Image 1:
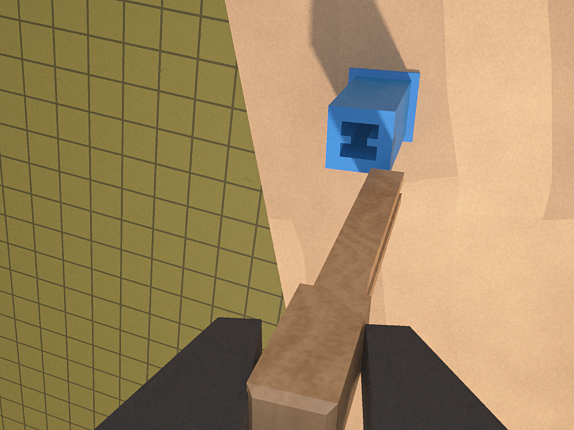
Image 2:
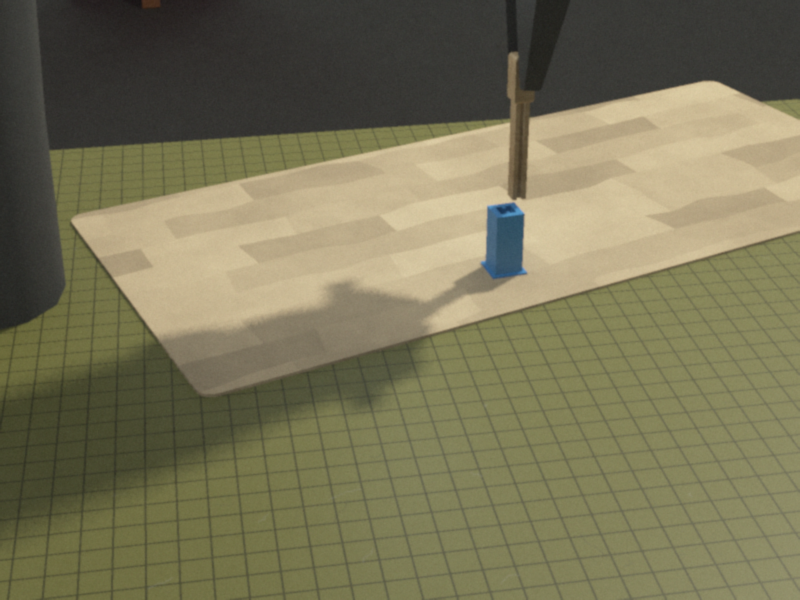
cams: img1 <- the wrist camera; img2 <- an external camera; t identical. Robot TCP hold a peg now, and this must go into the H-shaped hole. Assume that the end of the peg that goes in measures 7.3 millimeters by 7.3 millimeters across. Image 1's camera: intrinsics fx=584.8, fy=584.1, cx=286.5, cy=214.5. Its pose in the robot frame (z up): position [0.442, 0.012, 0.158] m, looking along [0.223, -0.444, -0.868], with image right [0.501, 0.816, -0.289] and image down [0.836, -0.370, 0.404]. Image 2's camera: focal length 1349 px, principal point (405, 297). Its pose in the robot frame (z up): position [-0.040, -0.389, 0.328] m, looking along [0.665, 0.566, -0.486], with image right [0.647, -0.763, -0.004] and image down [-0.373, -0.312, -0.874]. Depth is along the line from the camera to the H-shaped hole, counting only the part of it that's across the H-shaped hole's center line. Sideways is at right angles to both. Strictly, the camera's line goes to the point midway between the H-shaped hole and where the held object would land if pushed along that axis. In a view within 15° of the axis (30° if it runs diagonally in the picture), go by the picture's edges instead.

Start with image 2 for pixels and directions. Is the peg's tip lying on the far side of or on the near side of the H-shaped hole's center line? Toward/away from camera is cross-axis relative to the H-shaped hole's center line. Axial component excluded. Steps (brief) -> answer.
Image 2: tip at (516, 197), H-shaped hole at (505, 209)
Image 1: tip at (386, 184), H-shaped hole at (358, 141)
Let g be the gap along the axis, d the offset away from image 2's camera, and s the offset to the right in image 2
s ≈ 5.3 mm
In image 2 it looks 6.6 mm out along the axis: 0.9 g + 0.43 d = 6.6
In image 1 it looks 10.3 mm across the axis (right is positive): 1.0 d + 0.08 s = 10.3
Solving: g = 2.6 mm, d = 9.9 mm
Answer: far side
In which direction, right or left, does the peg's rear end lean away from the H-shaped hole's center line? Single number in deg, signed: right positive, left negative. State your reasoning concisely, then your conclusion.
Tip at (516, 197)
50 mm back along its center line: (520, 105)
If it were straight, that would be at (520, 105)
The difference has a component of 0.0 px left
At about 2.03 px/mm, that's 0.0 / 2.03 = 0.0 mm
Its rear end leans asin(0.0 / 50) = 0° that way
Answer: 0
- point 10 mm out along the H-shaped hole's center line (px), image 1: (350, 155)
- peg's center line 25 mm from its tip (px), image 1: (367, 233)
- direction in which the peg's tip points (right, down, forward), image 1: [0.29, -0.40, 0.87]
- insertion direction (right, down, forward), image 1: [0.29, -0.40, 0.87]
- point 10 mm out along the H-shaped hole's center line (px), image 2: (506, 191)
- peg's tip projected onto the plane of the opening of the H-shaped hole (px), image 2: (516, 201)
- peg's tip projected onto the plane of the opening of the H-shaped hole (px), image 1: (387, 180)
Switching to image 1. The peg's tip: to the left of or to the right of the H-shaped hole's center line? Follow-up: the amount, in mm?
9.8 mm right
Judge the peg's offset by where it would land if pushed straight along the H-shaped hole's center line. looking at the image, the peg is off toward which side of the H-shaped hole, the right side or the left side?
the right side
